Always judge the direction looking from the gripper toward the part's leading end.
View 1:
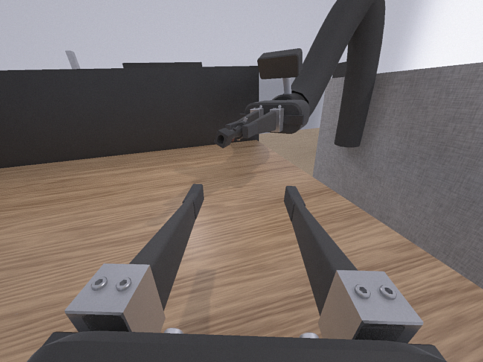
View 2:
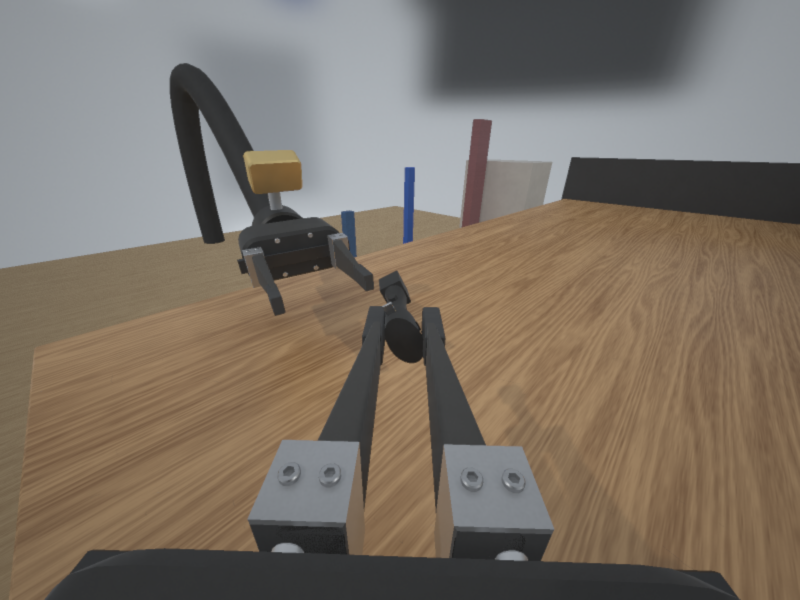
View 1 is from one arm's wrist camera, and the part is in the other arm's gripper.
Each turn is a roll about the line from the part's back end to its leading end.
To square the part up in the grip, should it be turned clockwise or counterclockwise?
Clockwise
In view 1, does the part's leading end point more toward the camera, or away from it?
Toward
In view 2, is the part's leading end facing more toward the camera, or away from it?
Away
